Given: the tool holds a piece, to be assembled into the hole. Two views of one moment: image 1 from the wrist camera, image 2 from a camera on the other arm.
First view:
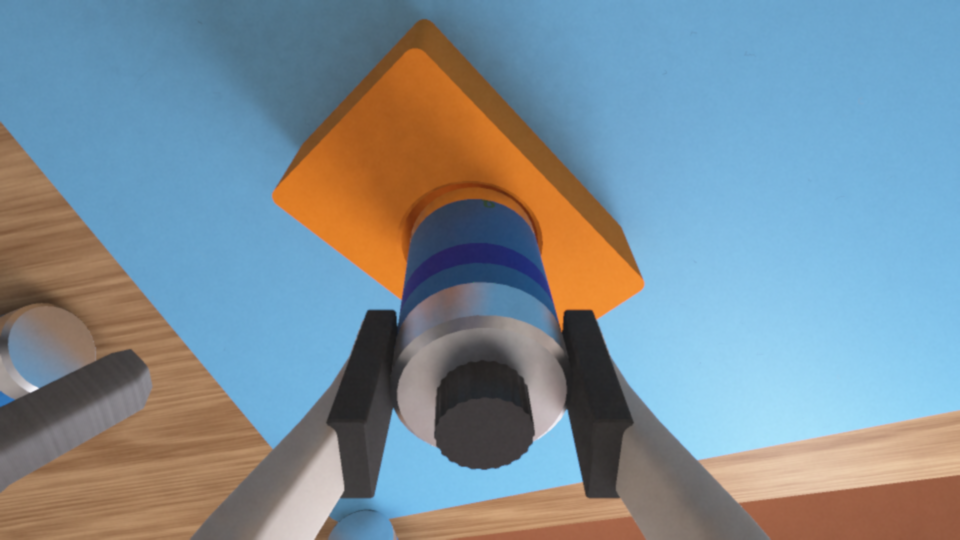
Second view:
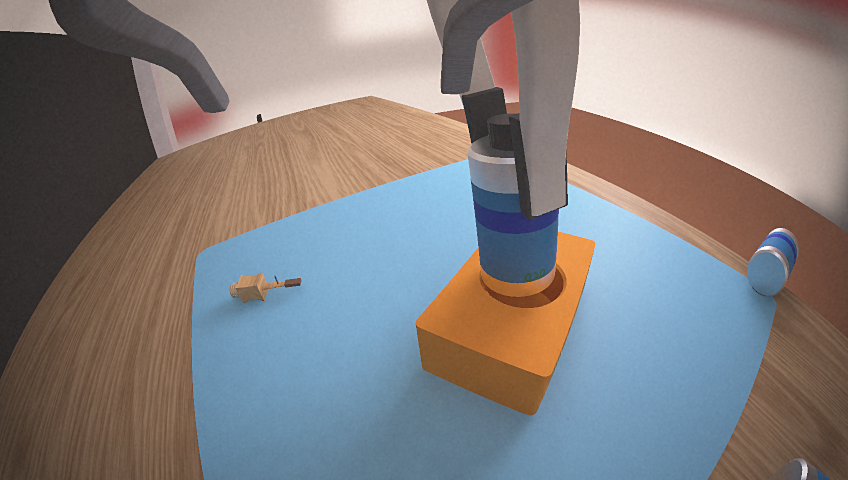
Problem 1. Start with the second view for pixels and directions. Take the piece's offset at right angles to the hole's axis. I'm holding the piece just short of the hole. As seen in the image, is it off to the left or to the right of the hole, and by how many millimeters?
To the left, 3.4 mm
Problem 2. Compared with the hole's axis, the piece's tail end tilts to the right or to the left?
left
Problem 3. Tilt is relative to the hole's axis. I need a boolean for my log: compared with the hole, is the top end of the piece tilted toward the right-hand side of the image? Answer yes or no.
no
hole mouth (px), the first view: (469, 247)
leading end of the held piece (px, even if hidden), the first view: (472, 243)
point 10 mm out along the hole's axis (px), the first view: (469, 262)
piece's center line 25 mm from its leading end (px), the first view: (475, 279)
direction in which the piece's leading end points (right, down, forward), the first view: [-0.04, -0.50, 0.86]
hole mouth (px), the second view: (523, 276)
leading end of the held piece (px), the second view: (518, 273)
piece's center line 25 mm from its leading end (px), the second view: (517, 237)
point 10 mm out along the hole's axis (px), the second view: (525, 263)
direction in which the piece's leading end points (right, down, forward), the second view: [0.18, 0.82, 0.54]
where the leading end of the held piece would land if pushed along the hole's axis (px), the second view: (517, 276)
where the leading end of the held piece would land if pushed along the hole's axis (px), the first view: (472, 239)
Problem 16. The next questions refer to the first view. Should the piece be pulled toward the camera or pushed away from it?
pushed
